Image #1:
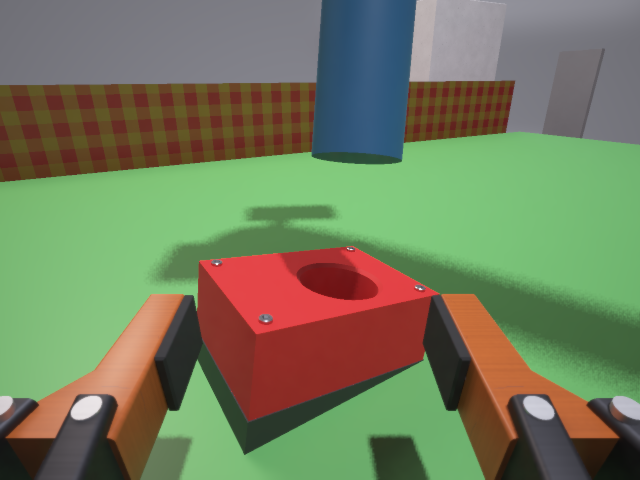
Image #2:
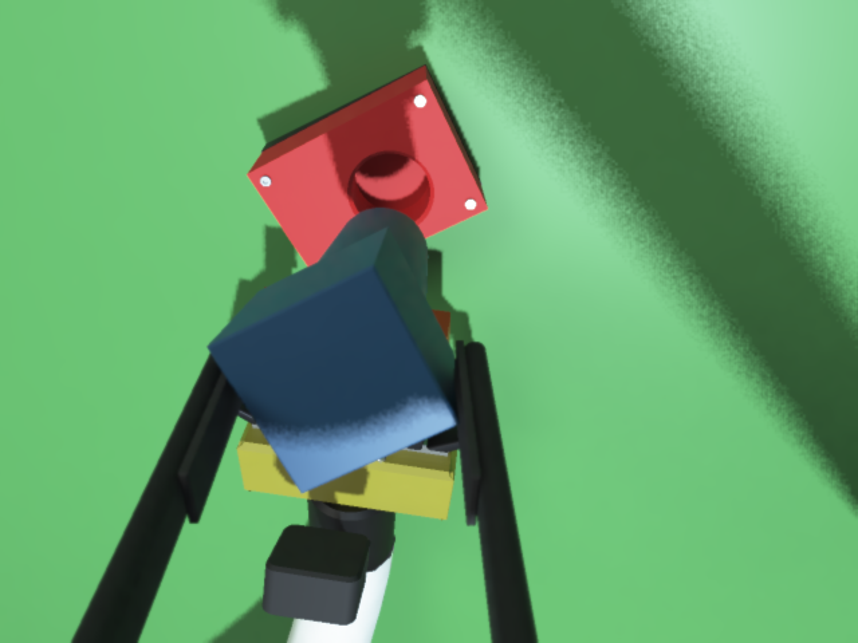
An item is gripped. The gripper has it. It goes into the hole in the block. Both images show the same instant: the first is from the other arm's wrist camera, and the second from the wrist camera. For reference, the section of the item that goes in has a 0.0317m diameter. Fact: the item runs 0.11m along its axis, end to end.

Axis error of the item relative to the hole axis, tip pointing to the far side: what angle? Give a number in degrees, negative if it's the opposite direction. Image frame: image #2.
12
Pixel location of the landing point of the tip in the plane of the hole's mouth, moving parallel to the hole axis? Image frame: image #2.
(386, 203)
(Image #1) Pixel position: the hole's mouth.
(339, 279)
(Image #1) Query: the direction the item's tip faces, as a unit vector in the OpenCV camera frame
[-0.07, 0.99, 0.09]
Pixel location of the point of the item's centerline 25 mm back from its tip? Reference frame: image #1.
(361, 85)
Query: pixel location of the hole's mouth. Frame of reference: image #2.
(390, 193)
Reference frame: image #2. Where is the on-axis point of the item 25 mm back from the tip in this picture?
(375, 271)
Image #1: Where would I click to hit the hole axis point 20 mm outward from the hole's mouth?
(347, 232)
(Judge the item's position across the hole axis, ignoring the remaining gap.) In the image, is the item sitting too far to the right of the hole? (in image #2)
No
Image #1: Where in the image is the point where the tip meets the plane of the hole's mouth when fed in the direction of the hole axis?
(336, 283)
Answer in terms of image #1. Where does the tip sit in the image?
(356, 158)
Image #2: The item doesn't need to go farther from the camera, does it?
No, it doesn't.
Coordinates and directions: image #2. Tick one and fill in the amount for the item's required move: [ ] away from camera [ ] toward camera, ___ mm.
Toward camera, 4.4 mm
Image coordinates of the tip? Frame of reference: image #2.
(381, 254)
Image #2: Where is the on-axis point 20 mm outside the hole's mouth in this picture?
(389, 211)
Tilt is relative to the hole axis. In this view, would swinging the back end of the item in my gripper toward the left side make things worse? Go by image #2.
Yes
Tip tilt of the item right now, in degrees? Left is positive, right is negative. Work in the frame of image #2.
-3°
